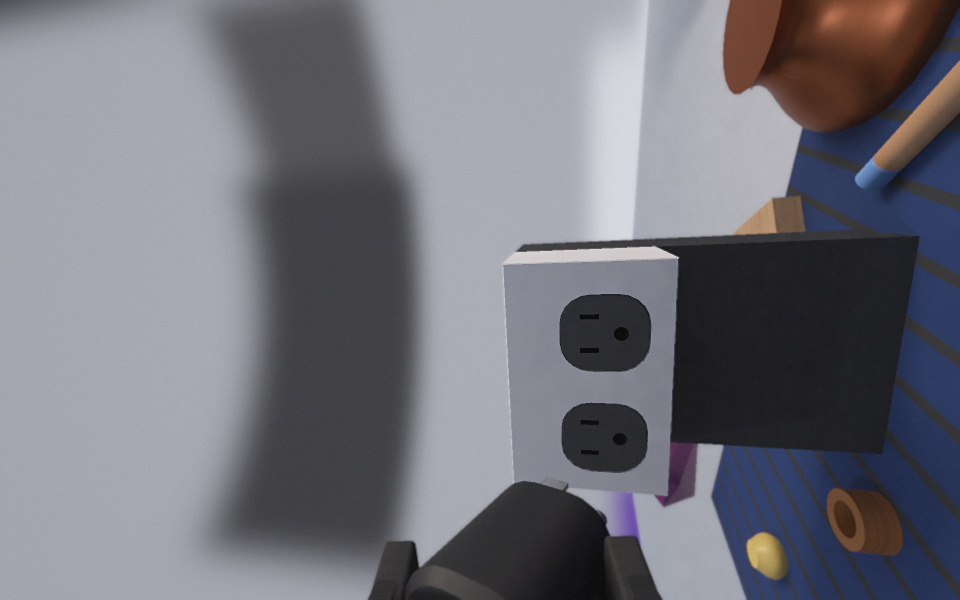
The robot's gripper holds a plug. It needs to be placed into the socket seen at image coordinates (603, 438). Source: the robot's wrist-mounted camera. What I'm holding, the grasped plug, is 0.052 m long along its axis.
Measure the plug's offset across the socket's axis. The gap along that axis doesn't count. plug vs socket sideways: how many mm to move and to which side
11 mm, right

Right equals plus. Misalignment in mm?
-11 mm

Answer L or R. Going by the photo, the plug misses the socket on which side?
L

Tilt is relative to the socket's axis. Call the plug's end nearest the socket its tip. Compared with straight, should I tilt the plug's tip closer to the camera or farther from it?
Closer to the camera.

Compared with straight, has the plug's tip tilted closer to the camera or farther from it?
Farther from the camera.

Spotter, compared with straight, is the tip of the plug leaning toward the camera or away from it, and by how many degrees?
Away from the camera, 13°

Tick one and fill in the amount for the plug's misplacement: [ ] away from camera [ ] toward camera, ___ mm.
Toward camera, 10 mm

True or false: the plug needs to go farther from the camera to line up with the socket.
True

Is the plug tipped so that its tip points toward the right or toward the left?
Its tip points toward the right.

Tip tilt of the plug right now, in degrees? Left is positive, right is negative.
-19°
